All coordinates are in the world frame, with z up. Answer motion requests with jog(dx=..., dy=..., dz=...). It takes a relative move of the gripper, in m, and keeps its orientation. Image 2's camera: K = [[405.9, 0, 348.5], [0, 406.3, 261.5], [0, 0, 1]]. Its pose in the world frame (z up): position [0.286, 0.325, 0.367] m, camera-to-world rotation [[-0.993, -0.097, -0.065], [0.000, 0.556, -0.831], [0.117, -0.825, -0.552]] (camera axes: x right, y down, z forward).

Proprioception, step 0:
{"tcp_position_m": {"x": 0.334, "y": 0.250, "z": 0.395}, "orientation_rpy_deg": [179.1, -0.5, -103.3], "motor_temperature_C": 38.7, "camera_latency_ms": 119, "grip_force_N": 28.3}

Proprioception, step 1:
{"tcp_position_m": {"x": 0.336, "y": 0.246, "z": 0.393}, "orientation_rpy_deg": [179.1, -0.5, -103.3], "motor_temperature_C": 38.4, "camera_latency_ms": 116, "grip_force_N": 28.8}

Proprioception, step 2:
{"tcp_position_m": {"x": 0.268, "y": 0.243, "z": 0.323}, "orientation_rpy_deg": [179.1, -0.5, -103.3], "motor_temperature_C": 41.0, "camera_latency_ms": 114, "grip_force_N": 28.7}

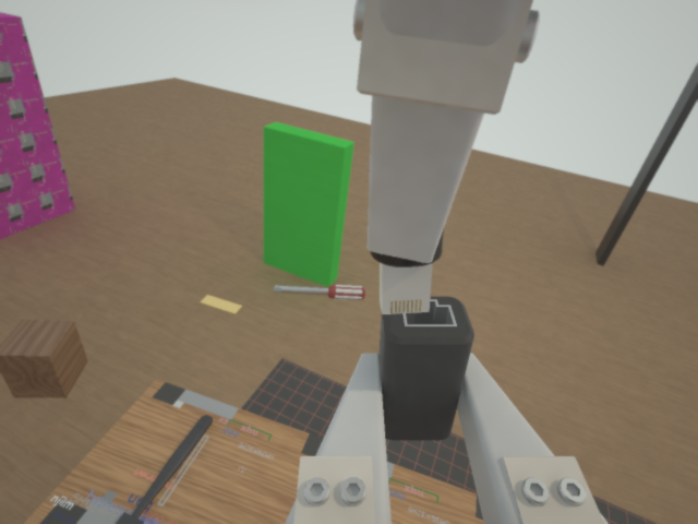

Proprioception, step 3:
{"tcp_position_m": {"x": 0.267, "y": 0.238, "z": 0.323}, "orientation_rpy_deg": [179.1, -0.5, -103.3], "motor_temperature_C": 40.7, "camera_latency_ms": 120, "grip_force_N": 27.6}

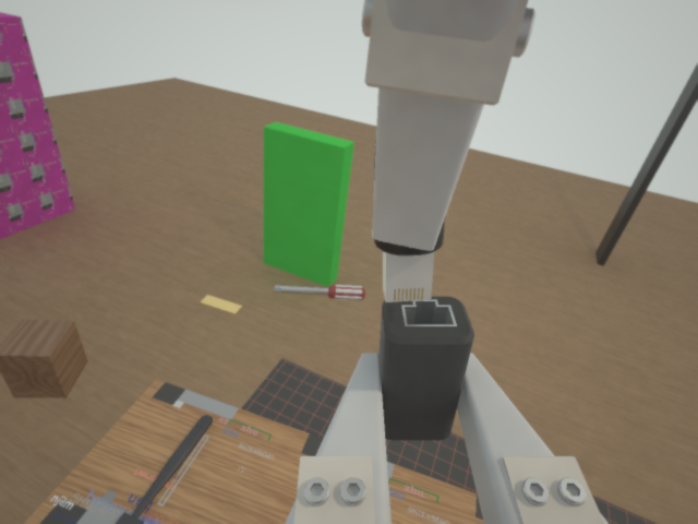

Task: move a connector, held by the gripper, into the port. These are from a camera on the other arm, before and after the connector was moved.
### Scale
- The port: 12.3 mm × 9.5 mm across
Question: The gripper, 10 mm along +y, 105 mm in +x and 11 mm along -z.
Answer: jog(dx=0.105, dy=0.010, dz=-0.011)

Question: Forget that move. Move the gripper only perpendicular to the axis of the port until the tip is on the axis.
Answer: jog(dx=-0.006, dy=0.001, dz=0.001)
